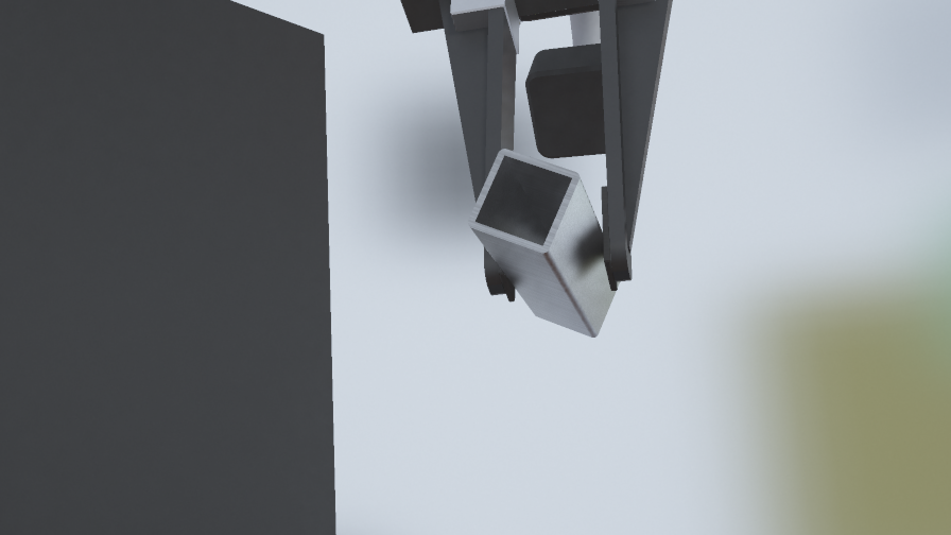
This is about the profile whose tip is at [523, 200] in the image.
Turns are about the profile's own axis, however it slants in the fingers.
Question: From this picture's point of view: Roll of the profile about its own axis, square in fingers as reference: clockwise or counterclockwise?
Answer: clockwise
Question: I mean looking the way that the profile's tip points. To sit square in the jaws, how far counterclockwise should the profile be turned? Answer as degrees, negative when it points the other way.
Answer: -26.7
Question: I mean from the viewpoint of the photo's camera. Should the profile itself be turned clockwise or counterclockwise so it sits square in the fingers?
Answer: counterclockwise
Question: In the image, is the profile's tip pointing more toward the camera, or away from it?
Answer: toward
